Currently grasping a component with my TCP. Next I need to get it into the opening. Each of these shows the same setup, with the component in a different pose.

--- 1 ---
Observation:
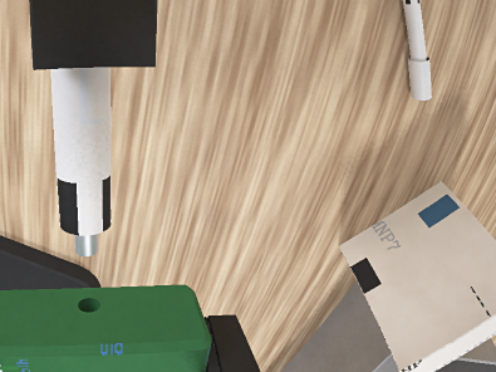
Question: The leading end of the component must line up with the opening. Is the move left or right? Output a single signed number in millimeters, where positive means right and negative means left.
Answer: 0

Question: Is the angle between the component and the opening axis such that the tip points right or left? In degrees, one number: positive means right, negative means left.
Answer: 0

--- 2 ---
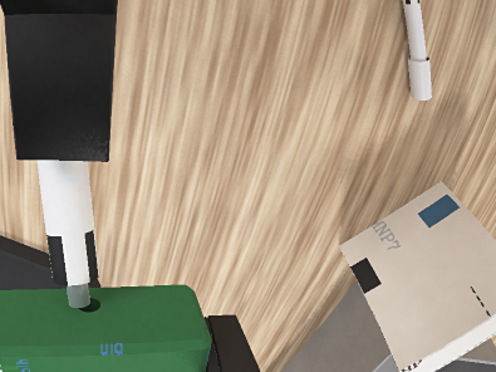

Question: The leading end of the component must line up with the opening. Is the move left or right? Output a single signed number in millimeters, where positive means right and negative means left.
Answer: 2

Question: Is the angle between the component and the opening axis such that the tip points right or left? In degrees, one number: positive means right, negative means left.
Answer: 4
